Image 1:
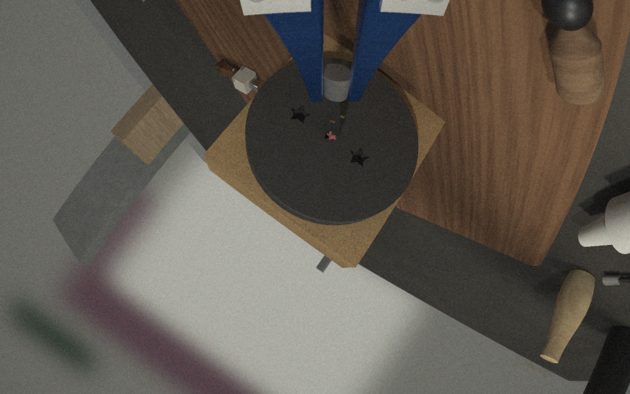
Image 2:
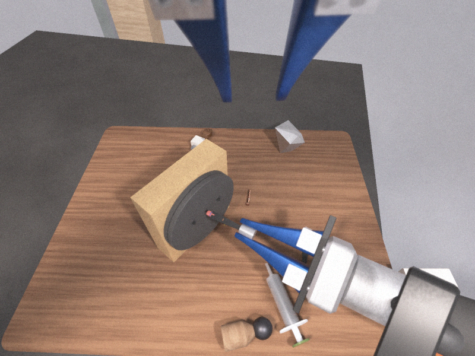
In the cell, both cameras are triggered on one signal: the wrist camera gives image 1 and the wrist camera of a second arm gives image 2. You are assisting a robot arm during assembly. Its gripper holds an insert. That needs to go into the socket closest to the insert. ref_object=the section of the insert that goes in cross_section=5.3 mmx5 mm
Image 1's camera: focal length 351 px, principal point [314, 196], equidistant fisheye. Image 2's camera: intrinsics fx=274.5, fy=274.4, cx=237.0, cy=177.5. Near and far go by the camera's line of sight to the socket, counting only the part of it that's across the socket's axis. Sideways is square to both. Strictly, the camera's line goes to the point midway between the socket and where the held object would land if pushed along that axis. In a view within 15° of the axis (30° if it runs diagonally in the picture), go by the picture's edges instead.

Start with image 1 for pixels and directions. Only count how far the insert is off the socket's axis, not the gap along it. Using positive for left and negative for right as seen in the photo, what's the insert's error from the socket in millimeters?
-2 mm
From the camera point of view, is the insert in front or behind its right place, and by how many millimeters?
In front, 1 mm
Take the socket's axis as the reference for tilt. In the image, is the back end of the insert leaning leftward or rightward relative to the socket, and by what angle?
Leftward, 10.9°
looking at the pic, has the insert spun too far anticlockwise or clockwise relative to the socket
anticlockwise
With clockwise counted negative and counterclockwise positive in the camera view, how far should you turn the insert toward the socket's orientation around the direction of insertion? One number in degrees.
-17.5°
